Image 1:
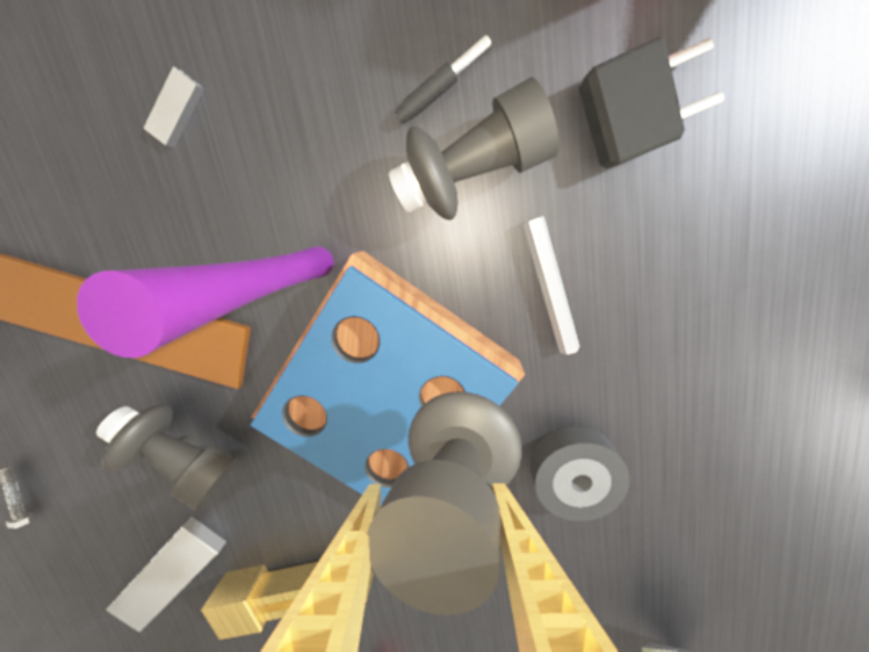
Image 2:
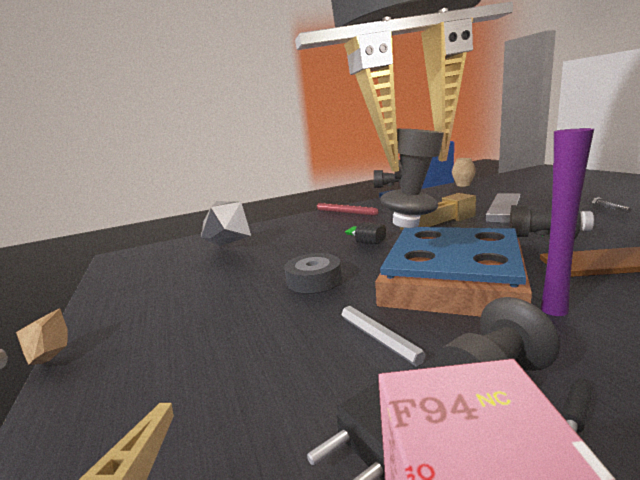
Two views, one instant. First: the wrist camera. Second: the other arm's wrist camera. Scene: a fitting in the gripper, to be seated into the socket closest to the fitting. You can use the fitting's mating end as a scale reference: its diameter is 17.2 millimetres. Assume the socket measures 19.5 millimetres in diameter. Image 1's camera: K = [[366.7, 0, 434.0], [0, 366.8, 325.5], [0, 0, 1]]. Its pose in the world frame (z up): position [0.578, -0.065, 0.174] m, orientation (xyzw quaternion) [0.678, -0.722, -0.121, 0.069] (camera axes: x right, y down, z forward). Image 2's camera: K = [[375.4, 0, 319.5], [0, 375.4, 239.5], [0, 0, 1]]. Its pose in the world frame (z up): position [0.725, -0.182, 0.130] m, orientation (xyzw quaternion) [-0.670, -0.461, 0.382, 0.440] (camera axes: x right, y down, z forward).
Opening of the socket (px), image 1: (442, 398)
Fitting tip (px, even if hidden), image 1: (469, 424)
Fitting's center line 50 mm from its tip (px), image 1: (440, 521)
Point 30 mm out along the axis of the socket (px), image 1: (438, 436)
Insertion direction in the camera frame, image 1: [0.06, -0.27, 0.96]
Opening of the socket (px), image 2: (419, 255)
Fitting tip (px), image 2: (405, 224)
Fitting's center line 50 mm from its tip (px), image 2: (417, 148)
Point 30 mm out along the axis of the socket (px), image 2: (418, 214)
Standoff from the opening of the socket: 25.9 mm
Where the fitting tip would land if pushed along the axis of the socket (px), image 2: (406, 259)
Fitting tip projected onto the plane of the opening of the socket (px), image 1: (467, 393)
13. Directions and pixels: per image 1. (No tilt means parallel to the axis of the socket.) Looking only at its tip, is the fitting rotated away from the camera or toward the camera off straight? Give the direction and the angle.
Away from the camera, 3°
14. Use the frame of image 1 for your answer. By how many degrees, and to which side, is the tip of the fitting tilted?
9° to the right
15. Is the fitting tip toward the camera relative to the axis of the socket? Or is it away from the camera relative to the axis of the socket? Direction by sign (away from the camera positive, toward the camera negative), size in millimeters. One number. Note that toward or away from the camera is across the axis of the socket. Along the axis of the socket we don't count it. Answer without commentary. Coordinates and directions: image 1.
-2.8
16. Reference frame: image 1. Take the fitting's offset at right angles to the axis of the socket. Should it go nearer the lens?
No
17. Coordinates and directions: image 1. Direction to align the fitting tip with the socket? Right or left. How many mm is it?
Left, 11.0 mm
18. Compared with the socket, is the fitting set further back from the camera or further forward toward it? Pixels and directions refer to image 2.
Further forward
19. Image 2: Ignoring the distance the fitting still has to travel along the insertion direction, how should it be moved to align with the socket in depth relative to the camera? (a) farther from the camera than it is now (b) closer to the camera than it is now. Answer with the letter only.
a
